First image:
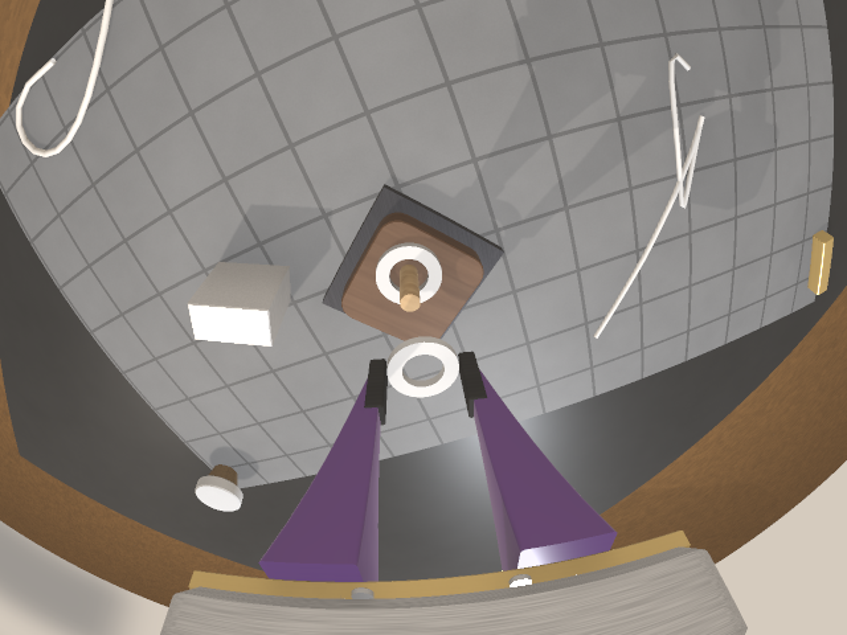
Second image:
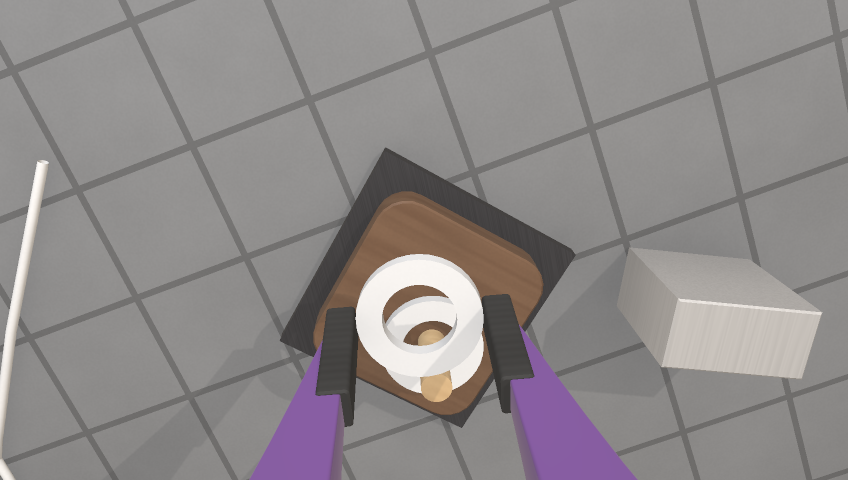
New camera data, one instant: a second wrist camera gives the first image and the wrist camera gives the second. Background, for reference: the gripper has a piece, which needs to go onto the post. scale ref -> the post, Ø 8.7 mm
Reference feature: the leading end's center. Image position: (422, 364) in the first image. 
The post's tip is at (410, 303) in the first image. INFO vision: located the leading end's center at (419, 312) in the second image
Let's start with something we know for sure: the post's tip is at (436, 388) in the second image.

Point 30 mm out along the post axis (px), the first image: (412, 346)
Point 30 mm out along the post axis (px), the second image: (443, 452)
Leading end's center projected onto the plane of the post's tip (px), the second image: (418, 298)
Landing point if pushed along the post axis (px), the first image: (421, 352)

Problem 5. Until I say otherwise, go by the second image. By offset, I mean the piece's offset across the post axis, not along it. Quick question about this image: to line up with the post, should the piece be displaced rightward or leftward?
It should be displaced rightward.

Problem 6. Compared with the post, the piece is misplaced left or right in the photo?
Left

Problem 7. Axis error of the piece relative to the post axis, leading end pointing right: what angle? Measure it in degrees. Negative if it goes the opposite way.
2.9

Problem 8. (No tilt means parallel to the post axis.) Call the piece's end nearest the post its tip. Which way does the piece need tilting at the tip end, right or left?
Left

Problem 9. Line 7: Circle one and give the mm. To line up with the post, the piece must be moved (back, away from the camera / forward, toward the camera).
Back, away from the camera, 27 mm
